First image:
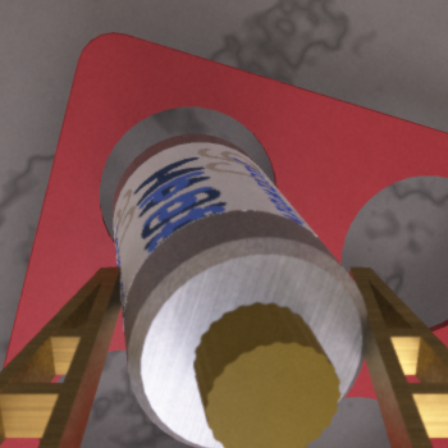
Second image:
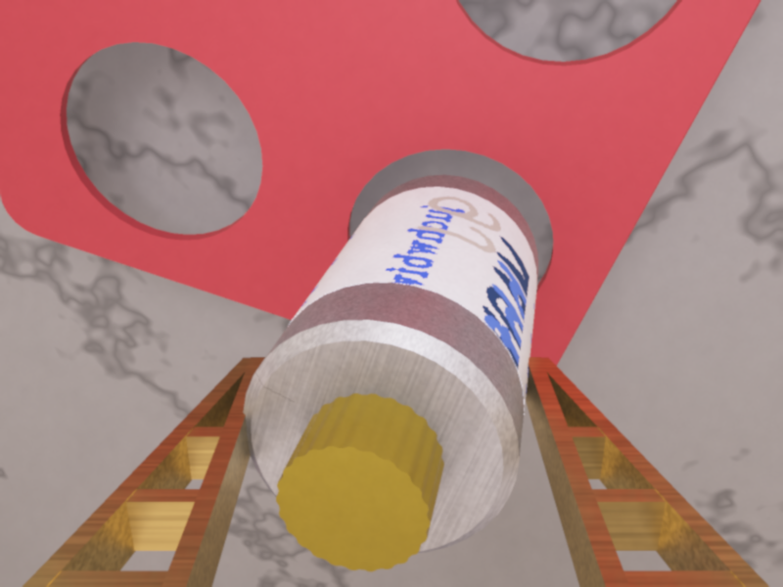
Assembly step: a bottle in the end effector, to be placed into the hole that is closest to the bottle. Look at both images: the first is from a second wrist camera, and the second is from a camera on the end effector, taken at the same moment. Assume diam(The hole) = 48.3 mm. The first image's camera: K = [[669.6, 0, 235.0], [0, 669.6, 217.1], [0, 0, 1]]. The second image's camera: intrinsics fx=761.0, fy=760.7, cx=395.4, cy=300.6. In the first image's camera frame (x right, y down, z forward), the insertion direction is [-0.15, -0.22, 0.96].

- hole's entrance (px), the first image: (190, 196)
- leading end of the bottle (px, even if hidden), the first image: (191, 208)
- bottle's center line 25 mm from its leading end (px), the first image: (207, 246)
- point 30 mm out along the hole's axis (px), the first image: (201, 221)
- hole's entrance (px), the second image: (448, 246)
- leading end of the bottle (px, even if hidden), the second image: (446, 260)
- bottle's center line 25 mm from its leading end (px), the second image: (428, 309)
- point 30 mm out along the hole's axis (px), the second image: (433, 320)
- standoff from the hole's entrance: 9 mm
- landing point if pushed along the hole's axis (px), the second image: (450, 241)
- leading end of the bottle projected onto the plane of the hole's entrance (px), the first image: (188, 202)
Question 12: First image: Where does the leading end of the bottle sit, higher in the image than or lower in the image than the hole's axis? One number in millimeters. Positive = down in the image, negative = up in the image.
+1
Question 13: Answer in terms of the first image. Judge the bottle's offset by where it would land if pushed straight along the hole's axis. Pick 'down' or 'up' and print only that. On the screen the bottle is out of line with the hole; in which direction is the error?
down
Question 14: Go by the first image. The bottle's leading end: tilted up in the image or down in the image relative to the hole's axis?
up
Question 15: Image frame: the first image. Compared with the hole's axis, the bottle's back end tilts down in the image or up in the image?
down
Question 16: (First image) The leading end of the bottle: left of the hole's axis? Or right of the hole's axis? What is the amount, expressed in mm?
0 mm
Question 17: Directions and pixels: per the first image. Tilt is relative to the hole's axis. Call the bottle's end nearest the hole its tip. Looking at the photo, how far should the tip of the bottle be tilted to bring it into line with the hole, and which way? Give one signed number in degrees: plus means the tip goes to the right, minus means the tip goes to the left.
3°
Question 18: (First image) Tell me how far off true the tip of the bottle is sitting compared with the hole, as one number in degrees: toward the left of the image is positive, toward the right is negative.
3°
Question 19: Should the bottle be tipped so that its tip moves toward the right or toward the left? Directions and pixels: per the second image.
Its tip should move toward the left.
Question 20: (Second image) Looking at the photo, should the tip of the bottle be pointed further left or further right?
It should be pointed further left.
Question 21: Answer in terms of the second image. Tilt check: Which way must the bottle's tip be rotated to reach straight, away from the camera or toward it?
The tip must be rotated 8° toward the camera.
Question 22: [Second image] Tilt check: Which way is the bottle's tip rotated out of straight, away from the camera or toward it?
The tip is rotated 8° away from the camera.
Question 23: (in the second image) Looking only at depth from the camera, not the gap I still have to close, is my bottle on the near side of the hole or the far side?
It's on the near side.
